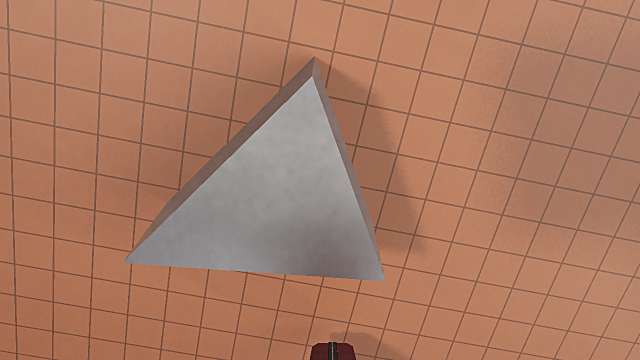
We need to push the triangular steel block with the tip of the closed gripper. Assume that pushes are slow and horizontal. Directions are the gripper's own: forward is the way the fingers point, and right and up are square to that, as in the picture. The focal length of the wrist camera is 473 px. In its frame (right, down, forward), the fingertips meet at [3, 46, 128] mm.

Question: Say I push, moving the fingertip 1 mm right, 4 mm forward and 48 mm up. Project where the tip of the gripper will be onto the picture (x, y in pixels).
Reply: [335, 183]

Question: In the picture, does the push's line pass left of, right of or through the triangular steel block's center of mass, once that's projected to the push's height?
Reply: Right of it

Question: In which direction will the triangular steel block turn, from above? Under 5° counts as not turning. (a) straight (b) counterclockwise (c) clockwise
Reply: b
